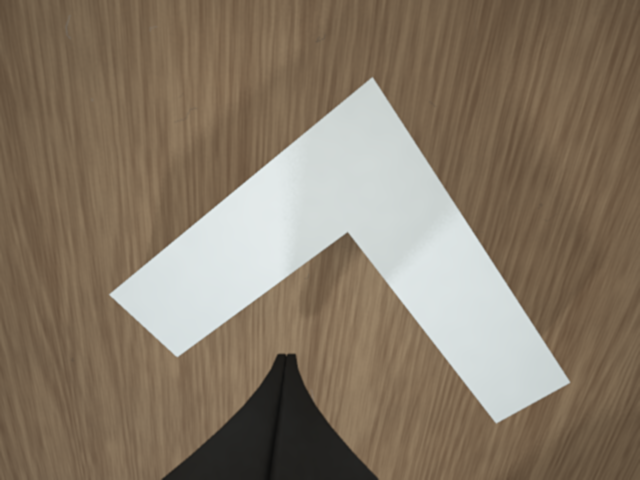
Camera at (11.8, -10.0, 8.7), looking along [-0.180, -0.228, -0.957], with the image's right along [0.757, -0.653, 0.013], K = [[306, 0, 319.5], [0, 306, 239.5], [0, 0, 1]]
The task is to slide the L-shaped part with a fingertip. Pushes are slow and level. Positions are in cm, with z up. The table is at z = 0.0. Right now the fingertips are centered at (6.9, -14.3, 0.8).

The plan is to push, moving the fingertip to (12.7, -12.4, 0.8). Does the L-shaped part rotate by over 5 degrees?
No

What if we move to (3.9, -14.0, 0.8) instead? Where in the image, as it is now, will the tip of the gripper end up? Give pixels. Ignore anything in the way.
(213, 409)

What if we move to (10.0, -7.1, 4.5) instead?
(50, 58)

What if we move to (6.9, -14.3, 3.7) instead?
(275, 451)
